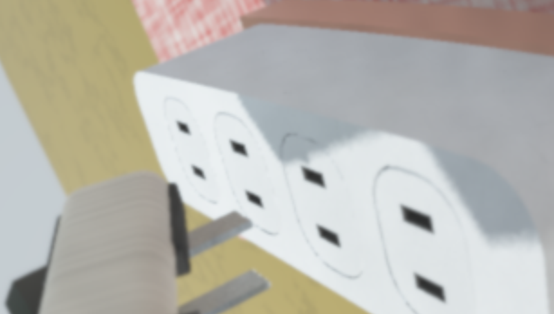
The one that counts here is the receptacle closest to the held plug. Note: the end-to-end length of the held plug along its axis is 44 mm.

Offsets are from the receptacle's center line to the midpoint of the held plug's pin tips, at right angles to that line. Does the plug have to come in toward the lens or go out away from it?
out
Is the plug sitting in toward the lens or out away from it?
in
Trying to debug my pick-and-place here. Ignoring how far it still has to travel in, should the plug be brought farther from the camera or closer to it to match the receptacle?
Farther
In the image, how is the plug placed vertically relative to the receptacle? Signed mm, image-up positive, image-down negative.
-1.4 mm
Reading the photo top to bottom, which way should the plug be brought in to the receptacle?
Toward the top
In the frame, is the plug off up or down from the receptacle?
down
